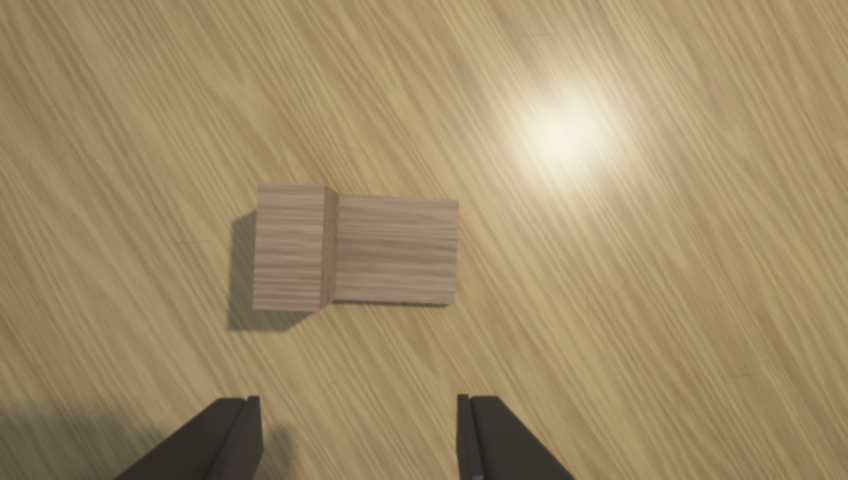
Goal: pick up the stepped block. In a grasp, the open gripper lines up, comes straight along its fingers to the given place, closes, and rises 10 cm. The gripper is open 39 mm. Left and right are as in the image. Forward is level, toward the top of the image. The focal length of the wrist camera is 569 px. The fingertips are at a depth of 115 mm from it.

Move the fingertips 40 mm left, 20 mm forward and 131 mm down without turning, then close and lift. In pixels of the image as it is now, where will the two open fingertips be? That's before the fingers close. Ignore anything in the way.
[248, 278] and [339, 277]

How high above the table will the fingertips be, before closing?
31 mm

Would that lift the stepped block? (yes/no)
yes
